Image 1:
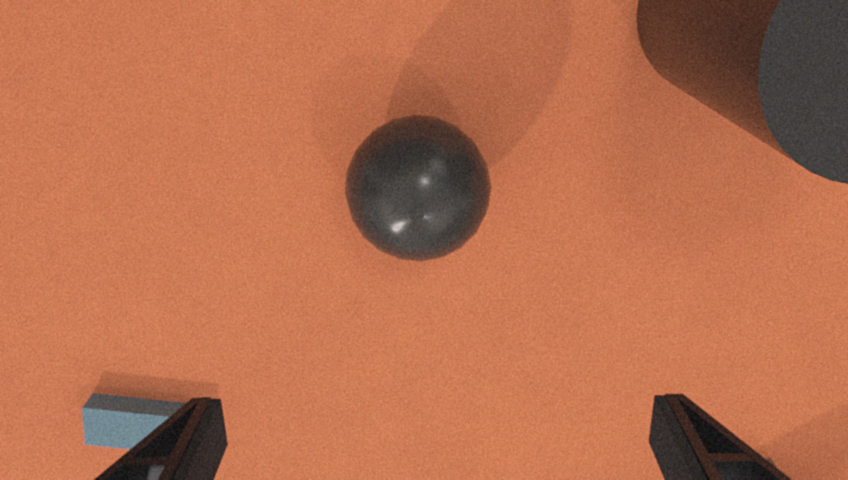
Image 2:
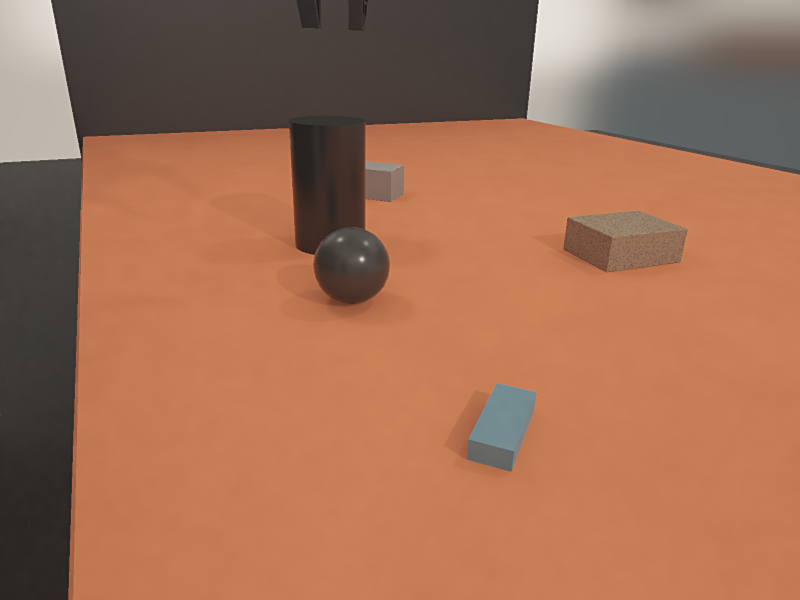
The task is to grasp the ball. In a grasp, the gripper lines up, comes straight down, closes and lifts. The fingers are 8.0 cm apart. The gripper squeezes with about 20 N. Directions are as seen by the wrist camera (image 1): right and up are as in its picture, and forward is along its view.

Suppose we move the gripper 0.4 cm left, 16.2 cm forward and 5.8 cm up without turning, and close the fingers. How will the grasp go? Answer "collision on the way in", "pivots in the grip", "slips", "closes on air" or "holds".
holds
